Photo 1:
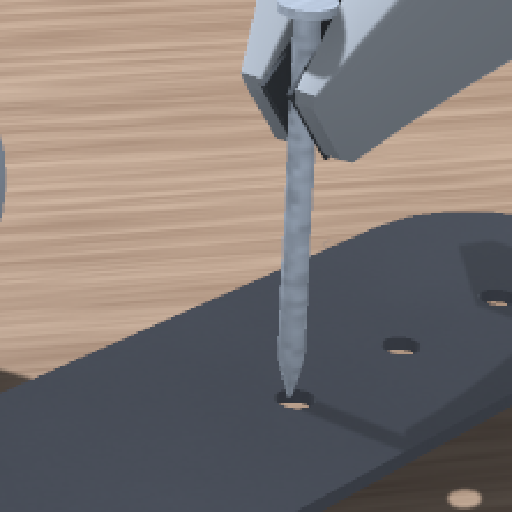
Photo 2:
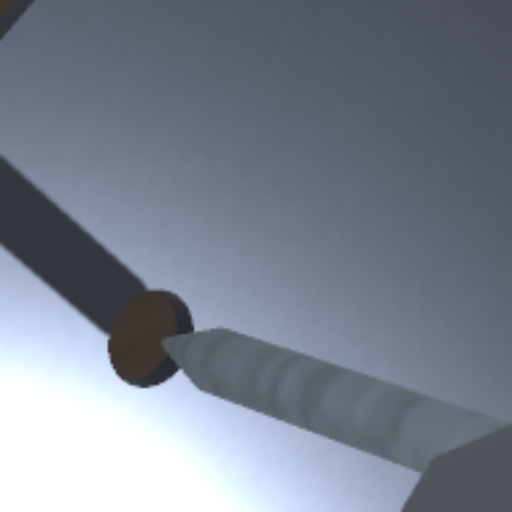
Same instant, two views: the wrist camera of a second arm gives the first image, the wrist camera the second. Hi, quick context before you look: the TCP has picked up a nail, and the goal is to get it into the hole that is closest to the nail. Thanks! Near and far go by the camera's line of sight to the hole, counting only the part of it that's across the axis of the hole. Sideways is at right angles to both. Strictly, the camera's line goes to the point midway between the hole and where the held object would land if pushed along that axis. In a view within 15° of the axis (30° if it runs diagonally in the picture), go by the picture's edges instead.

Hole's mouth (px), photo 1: [295, 398]
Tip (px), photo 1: [289, 396]
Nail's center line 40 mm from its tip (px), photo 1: [306, 39]
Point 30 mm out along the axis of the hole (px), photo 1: [308, 133]
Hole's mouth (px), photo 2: [151, 338]
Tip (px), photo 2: [165, 342]
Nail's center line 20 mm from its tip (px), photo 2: [427, 434]
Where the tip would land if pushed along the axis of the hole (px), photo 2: [163, 341]
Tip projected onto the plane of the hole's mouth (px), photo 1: [289, 397]

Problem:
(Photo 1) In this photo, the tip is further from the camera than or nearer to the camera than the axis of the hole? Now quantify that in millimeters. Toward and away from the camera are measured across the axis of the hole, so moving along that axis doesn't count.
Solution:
Further, 0.2 mm

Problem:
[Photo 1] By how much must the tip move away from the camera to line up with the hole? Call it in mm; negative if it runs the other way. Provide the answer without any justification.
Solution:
-0.2

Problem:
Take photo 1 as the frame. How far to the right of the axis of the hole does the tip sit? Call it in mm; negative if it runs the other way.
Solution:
-0.7

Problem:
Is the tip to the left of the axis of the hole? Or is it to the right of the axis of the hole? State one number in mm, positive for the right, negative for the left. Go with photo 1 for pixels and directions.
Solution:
-0.7
